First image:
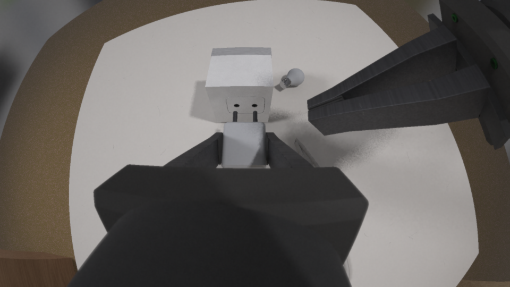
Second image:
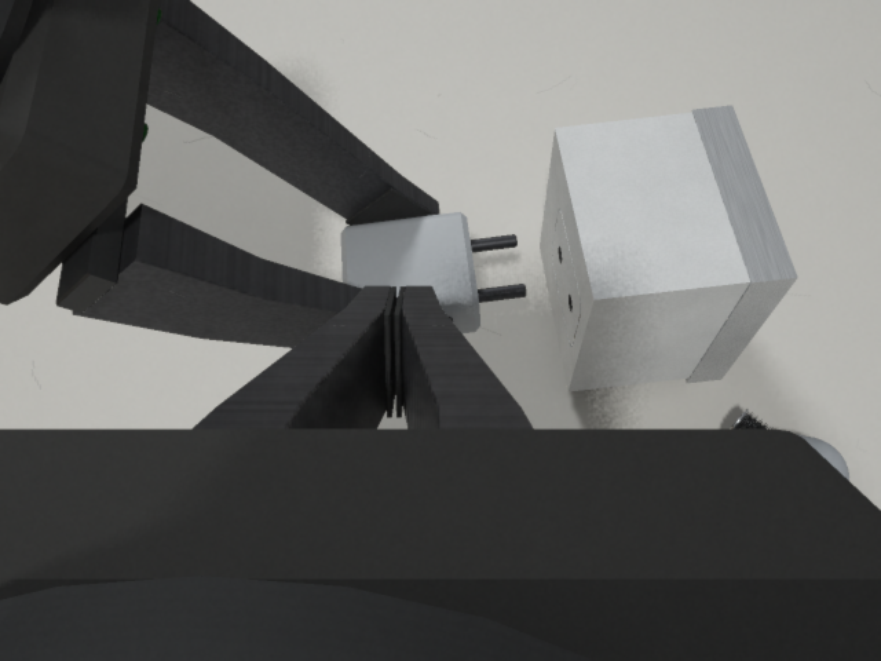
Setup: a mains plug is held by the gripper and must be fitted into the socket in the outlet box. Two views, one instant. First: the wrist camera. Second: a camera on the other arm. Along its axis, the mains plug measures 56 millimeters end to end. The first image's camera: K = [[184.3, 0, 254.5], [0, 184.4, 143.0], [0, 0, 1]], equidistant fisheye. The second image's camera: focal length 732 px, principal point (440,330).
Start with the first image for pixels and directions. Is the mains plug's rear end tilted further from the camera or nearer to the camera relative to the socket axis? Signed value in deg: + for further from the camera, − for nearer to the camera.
1

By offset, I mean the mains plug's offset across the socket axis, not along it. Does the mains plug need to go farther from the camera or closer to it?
Farther from the camera, by 13 mm.
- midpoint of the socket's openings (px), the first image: (245,105)
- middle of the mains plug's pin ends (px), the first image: (245,111)
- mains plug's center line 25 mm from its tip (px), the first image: (244,135)
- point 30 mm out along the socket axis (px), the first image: (244,130)
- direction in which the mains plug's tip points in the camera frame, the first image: [0.00, -0.94, 0.35]
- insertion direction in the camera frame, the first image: [0.00, -0.93, 0.38]
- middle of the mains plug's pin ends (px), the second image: (521,264)
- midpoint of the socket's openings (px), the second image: (565,278)
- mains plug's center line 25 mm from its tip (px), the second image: (443,274)
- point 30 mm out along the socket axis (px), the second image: (476,288)
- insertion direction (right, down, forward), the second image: [0.99, -0.11, 0.00]
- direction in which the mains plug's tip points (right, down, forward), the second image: [0.99, -0.12, -0.02]
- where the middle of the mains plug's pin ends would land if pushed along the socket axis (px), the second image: (569,259)
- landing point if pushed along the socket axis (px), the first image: (245,98)
